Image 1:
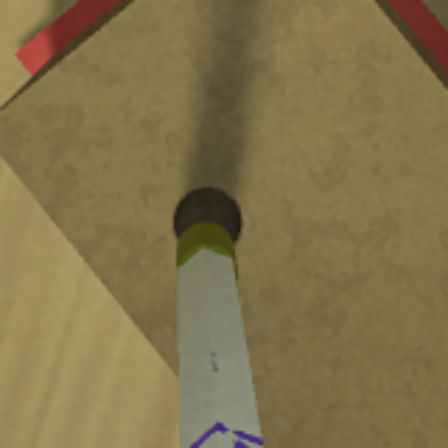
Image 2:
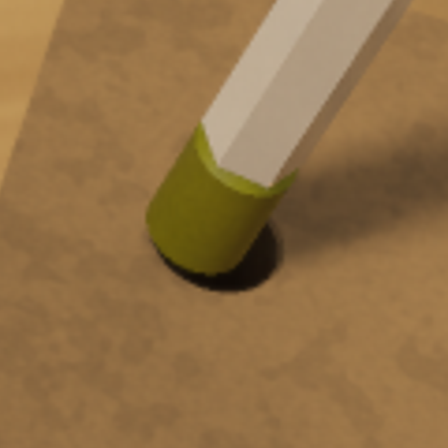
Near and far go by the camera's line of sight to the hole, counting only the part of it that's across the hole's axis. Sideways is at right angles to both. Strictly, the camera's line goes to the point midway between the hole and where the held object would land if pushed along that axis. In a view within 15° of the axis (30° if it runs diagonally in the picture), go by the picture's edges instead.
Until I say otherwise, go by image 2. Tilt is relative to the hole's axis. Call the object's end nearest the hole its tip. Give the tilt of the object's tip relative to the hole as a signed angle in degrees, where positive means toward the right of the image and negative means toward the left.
-8.0°
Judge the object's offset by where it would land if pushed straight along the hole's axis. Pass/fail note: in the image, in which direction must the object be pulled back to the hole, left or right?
Right
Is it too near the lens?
Yes
